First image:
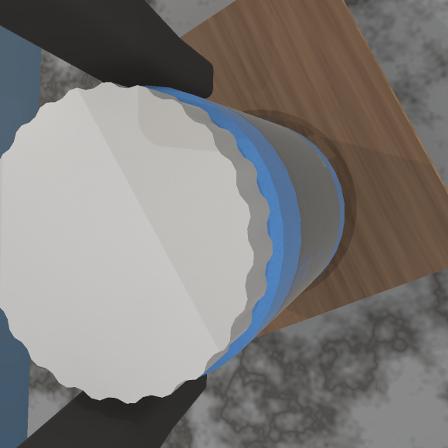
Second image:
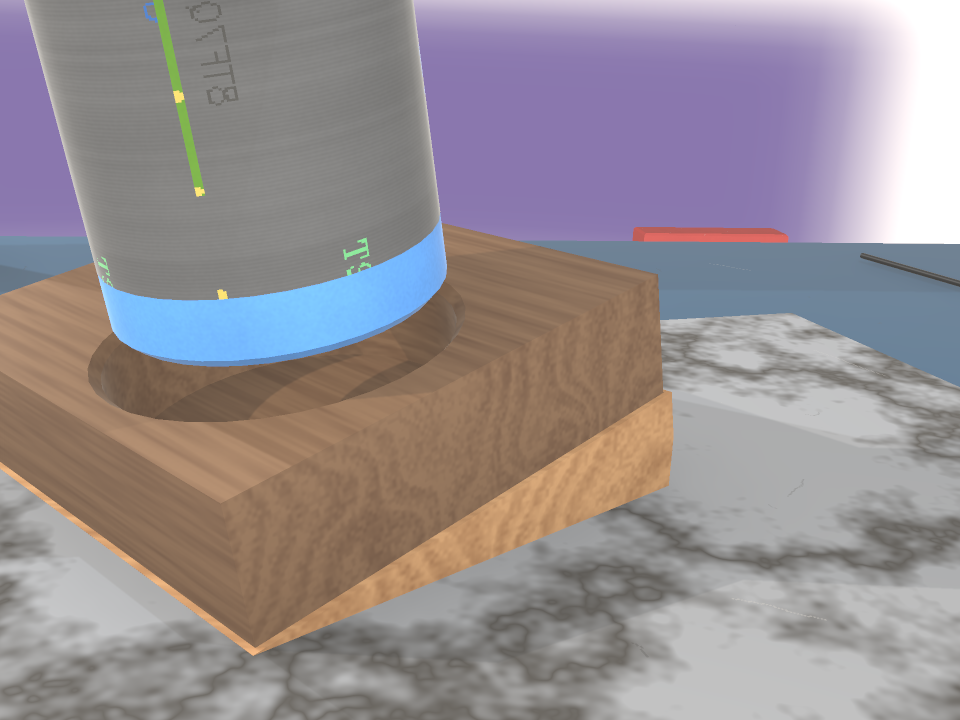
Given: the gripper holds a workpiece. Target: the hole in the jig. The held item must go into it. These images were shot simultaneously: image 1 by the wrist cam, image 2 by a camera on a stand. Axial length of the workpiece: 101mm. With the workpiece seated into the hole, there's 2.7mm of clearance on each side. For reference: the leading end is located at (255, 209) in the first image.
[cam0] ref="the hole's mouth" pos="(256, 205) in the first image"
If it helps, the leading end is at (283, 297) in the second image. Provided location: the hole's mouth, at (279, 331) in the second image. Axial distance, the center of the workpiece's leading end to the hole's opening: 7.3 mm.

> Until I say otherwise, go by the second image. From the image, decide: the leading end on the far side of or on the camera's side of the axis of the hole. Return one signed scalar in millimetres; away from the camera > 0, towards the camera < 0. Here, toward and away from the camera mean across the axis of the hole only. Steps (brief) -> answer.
The second image: leading end at (283, 297), hole at (279, 331)
The first image: leading end at (255, 209), hole at (256, 205)
Let g be the gap along the axis, d the offset away from the second image's camera, and s the offset to the right in the second image
s ≈ 2.0 mm
In the second image it looks 6.4 mm out along the axis: 0.92 g + 0.38 d = 6.4
In the first image it looks 1.6 mm across the axis (down is positive): -0.96 d + 0.28 s = 1.6
Solving: g = 7.4 mm, d = -1.1 mm
Answer: -1.1
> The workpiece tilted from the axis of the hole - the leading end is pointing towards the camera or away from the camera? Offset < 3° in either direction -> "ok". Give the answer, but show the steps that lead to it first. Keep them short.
Leading end at (283, 297)
50 mm back along its center line: (232, 37)
If it were straight, that would be at (232, 37)
The difference has a component of 0.0 px away from the camera
At about 0.86 px/mm, that's 0.0 / 0.86 = 0.0 mm
Its tail end leans asin(0.0 / 50) = 0° that way
Answer: ok
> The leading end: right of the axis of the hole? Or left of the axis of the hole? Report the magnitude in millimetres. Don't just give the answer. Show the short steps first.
Leading end at (283, 297), hole at (279, 331)
Gap along the axis ≈ 7.3 mm
Pushed straight in, it lands at (289, 331)
Its miss has a component of 10.2 px right
Scale that way ≈ 5.1 px/mm
Offset = 10.2 / 5.1 = 2.0 mm
Answer: 2.0 mm right
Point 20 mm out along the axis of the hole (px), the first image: (239, 208)
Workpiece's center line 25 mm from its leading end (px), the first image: (232, 214)
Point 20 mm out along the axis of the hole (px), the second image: (260, 236)
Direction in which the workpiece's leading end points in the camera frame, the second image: [0.11, 0.90, 0.43]
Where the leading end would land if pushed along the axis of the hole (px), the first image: (261, 208)
